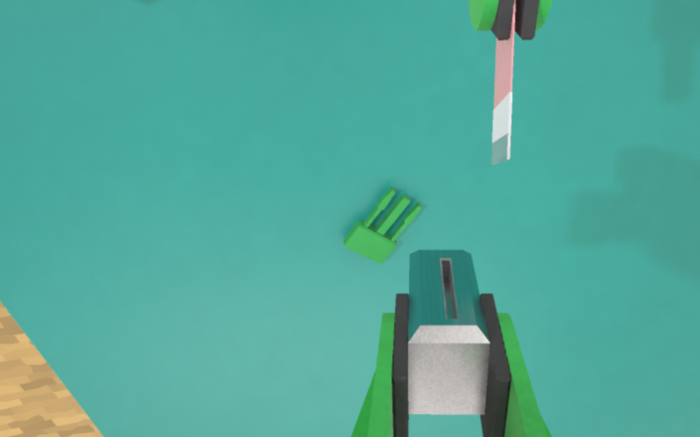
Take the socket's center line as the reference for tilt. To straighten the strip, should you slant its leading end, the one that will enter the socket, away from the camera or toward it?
away
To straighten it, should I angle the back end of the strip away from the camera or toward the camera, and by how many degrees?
Toward the camera, 20 degrees
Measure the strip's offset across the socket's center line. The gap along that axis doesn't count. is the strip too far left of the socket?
no
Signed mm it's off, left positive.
-8 mm
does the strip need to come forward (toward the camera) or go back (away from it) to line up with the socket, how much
forward, 9 mm
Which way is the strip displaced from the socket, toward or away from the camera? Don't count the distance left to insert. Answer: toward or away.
away
